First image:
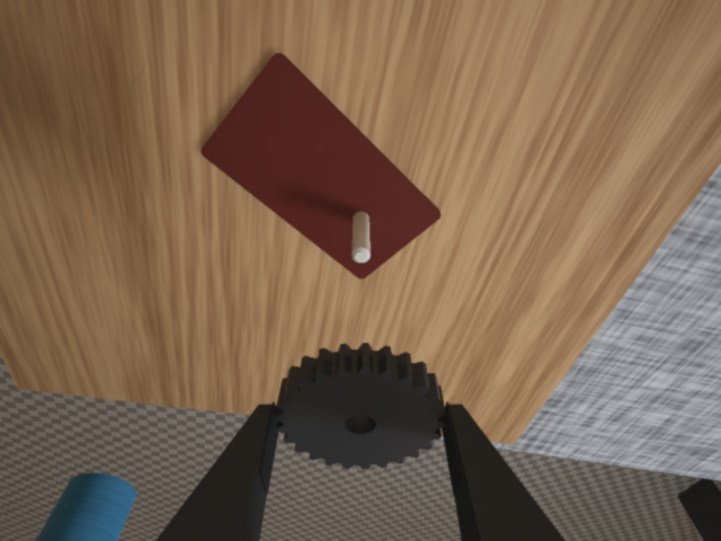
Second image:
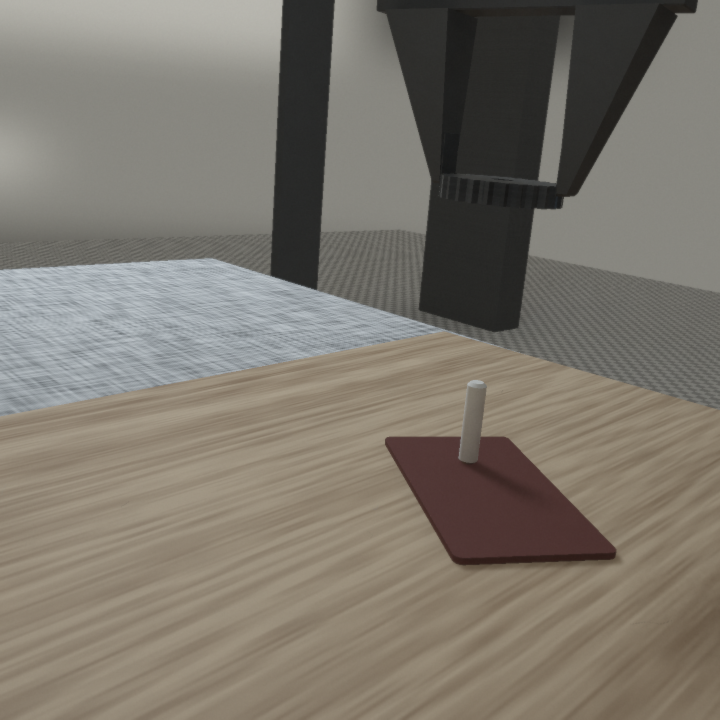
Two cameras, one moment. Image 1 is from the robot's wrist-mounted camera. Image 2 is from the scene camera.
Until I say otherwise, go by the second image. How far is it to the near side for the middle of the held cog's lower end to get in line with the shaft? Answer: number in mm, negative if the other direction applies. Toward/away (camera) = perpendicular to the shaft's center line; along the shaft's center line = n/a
+0.3
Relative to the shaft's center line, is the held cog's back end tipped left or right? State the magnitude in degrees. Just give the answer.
1 degree right
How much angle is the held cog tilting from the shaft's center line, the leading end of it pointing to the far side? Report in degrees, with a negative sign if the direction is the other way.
0
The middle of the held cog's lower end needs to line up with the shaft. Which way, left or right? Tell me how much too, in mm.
0.1 mm left
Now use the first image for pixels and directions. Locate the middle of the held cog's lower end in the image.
(360, 399)
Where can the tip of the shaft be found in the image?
(360, 257)
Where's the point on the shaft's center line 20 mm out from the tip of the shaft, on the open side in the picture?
(360, 284)
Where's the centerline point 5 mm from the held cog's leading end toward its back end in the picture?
(360, 413)
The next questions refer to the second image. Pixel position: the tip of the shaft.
(477, 382)
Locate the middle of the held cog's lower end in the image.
(499, 201)
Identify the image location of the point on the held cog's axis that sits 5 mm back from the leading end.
(501, 188)
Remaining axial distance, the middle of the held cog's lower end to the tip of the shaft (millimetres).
75.9 mm
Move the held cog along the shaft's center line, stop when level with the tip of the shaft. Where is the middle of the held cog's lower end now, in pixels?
(477, 381)
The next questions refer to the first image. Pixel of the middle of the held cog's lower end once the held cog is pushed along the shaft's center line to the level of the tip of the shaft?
(361, 257)
